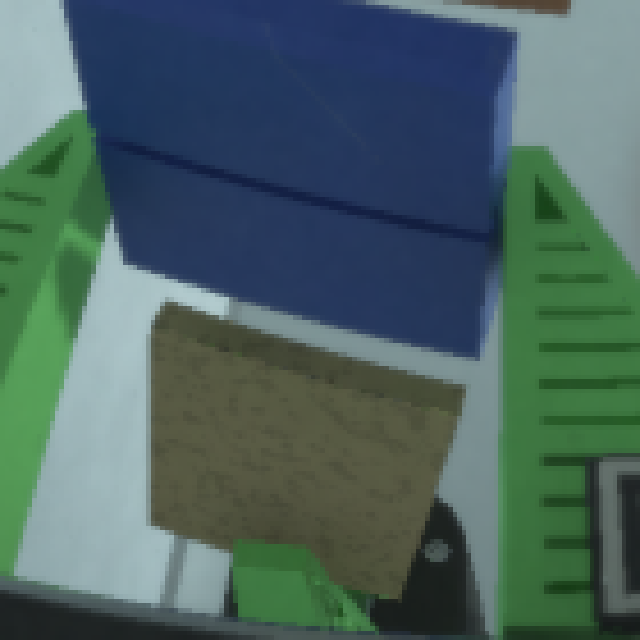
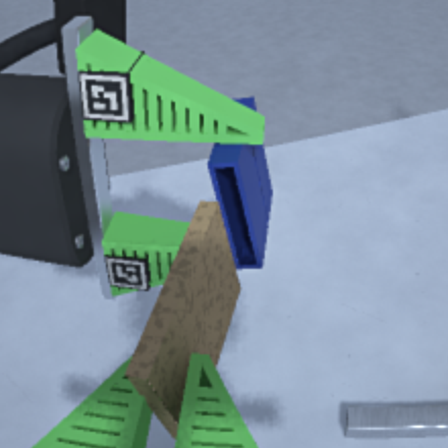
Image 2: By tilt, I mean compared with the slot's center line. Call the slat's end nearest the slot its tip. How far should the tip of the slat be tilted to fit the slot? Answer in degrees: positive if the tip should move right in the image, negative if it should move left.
-5°
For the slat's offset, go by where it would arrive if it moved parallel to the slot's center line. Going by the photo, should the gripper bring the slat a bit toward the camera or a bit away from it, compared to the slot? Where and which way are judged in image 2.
A bit toward the camera, 1 mm.
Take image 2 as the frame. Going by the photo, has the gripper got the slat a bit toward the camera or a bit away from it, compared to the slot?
A bit away from the camera, 1 mm.
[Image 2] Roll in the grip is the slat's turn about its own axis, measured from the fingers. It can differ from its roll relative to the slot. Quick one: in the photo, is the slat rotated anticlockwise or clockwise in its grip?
It's rotated anticlockwise in its grip.
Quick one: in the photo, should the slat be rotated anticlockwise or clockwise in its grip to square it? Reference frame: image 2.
It should be rotated clockwise in its grip.
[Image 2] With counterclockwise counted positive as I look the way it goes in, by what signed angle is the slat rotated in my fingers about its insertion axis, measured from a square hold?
10°
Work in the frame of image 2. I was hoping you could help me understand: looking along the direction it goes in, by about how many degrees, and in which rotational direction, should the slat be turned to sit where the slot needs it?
3° counterclockwise
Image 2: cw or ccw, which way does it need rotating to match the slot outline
ccw
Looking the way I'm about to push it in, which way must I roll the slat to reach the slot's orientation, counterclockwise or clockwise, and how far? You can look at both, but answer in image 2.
Counterclockwise, 3°.
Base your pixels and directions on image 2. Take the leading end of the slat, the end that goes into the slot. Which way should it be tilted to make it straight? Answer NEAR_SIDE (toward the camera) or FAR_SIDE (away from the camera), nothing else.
FAR_SIDE
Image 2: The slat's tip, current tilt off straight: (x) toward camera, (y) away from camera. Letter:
x
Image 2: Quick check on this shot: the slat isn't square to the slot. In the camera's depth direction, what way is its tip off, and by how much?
Toward the camera, 9°
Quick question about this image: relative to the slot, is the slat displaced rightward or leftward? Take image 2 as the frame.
It's displaced leftward.
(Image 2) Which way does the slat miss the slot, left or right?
left
